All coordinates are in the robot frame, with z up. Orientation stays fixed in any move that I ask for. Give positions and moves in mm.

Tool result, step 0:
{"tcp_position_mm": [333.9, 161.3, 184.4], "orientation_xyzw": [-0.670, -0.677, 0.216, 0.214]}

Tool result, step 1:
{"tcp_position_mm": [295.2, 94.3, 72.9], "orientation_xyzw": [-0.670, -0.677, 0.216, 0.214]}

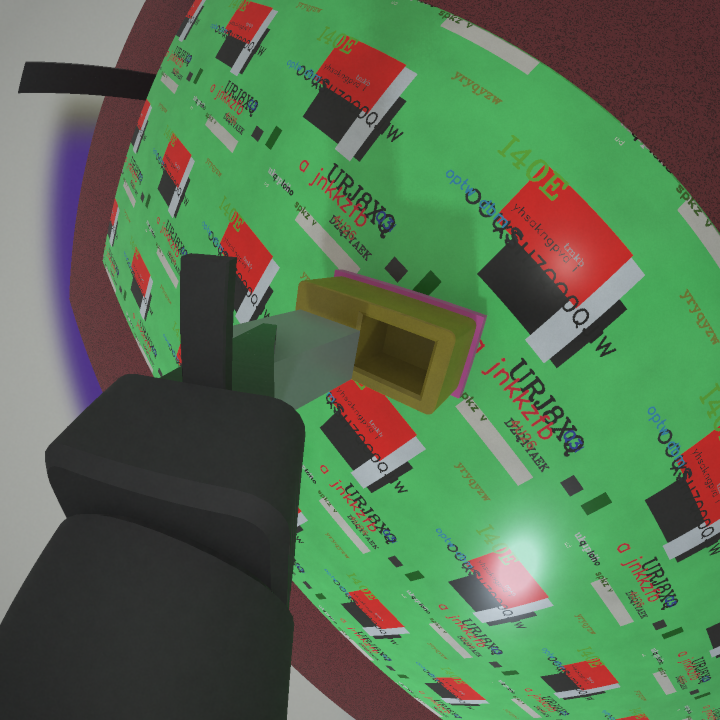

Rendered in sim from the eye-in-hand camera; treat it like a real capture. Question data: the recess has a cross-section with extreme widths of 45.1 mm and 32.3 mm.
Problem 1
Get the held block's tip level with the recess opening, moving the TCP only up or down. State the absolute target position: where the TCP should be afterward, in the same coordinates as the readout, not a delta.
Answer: [295.2, 94.3, 55.7]
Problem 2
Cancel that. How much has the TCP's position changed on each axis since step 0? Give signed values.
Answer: [-38.7, -67.0, -111.5]
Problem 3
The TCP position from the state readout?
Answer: [295.2, 94.3, 72.9]
